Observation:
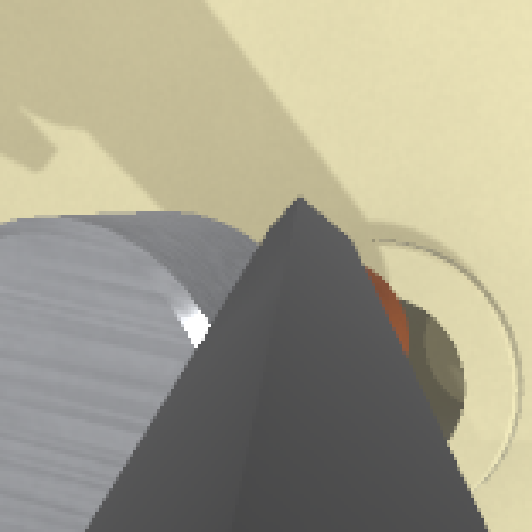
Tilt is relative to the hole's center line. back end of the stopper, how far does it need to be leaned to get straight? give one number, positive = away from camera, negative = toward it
-3°

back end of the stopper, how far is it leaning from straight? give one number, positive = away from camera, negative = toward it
+3°

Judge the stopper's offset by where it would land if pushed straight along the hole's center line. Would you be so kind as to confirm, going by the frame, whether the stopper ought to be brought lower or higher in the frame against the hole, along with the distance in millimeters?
Lower, 5.9 mm
